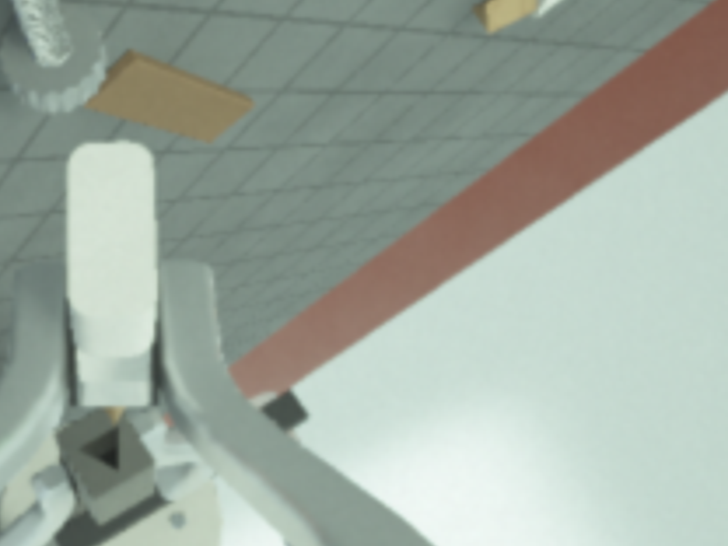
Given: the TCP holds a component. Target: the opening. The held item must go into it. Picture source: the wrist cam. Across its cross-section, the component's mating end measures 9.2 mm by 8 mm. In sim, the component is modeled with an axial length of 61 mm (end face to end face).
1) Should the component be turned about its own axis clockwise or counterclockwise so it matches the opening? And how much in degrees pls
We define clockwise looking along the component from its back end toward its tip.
Counterclockwise, 30°
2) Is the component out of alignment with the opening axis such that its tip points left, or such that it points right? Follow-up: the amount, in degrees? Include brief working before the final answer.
Tip at [114, 396]
50 mm back along its center line: [112, 268]
If it were straight, that would be at [103, 264]
The difference has a component of 8.5 px right
At about 8.02 px/mm, that's 8.5 / 8.02 = 1.1 mm
Its back end leans asin(1.1 / 50) = 1° that way, so its tip points left
Final answer: Left, 1°
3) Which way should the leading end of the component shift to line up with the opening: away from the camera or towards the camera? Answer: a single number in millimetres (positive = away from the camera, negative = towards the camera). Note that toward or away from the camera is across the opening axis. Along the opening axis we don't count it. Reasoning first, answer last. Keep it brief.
Tip at [114, 396], opening at [104, 448]
Gap along the axis ≈ 27.8 mm
Pushed straight in, it lands at [118, 441]
Its miss has a component of 5.5 px away from the camera
Scale that way ≈ 4.78 px/mm
Offset = 5.5 / 4.78 = 1.2 mm
Final answer: -1.2
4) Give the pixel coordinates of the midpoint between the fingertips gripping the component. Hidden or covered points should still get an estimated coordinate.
[112, 271]
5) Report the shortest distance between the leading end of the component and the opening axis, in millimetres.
3.1 mm
